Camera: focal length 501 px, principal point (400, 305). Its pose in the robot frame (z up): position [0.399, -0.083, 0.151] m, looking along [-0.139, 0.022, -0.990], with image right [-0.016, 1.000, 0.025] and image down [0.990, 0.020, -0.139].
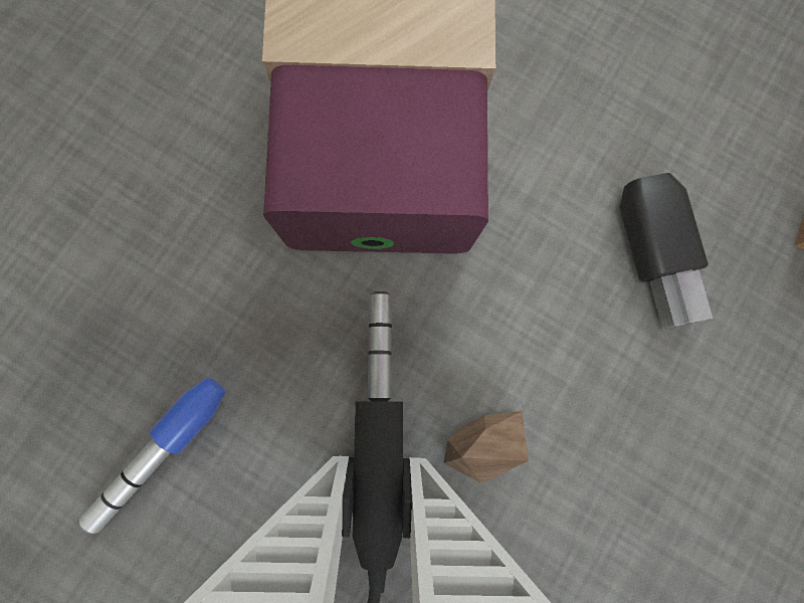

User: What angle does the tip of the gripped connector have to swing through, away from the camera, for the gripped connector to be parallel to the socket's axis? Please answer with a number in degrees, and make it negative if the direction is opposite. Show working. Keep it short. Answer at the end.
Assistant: Tip at (380, 292)
50 mm back along its center line: (378, 479)
If it were straight, that would be at (376, 477)
The difference has a component of 2.2 px towards the camera
At about 0.77 px/mm, that's 2.2 / 0.77 = 2.9 mm
Its rear end leans asin(2.9 / 50) = 3° that way, so its tip points away from the camera
=> -3
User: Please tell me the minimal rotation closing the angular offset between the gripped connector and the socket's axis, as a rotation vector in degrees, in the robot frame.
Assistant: [0, 3, -1]
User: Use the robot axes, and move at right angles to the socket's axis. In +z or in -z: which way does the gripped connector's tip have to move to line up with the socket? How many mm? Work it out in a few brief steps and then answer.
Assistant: Move right ≈ -2.6 mm, along [0.00, 1.00, -0.03]
Move away from the camera ≈ 0.7 mm, along [0.00, -0.03, -1.00]
z: -2.6 × -0.03 + 0.7 × -1.0 = -0.6 mm
=> 0.6 mm -z
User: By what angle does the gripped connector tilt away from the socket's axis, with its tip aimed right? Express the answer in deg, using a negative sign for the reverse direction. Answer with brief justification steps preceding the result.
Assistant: Tip at (380, 292)
50 mm back along its center line: (378, 479)
If it were straight, that would be at (376, 477)
The difference has a component of 1.7 px right
At about 3.79 px/mm, that's 1.7 / 3.79 = 0.4 mm
Its rear end leans asin(0.4 / 50) = 0° that way
=> 0
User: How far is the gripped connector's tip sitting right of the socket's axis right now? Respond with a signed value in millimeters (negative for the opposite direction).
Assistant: 2.6
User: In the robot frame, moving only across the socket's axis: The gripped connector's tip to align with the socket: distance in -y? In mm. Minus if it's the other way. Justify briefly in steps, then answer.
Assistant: Move right ≈ -2.6 mm, along [0.00, 1.00, -0.03]
Move away from the camera ≈ 0.7 mm, along [0.00, -0.03, -1.00]
y: -2.6 × 1.0 + 0.7 × -0.03 = -2.6 mm
=> 2.6
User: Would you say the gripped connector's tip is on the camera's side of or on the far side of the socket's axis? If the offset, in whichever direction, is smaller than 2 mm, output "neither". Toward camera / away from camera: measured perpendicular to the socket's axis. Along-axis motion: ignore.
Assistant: neither
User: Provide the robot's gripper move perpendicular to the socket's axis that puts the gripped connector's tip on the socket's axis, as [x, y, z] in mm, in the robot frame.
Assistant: [0.0, -2.6, -0.6]
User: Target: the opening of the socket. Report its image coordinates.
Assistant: (372, 243)
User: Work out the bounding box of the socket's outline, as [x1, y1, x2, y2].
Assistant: [361, 240, 384, 246]
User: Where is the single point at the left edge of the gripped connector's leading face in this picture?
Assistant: (372, 292)
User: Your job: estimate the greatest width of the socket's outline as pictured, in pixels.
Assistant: 23
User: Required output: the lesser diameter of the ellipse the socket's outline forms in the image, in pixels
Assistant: 6
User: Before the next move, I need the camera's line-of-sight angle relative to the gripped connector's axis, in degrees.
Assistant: 77
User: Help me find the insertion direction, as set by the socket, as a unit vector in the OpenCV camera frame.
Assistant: [0.02, -0.99, 0.14]
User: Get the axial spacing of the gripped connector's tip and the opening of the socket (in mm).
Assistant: 14.5
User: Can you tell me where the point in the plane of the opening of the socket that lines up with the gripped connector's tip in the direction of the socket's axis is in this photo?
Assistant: (381, 242)
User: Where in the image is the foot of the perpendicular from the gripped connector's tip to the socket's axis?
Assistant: (371, 293)
